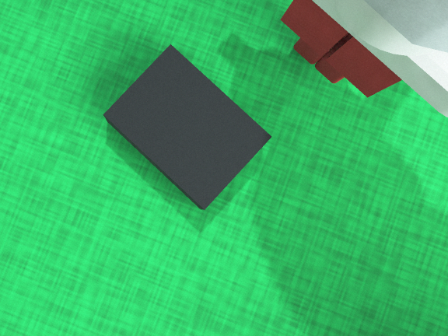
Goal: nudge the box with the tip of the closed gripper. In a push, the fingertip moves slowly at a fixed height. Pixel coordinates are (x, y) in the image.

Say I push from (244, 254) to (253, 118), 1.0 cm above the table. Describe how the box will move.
It slides, and turns counterclockwise by about 30° (seen from above).
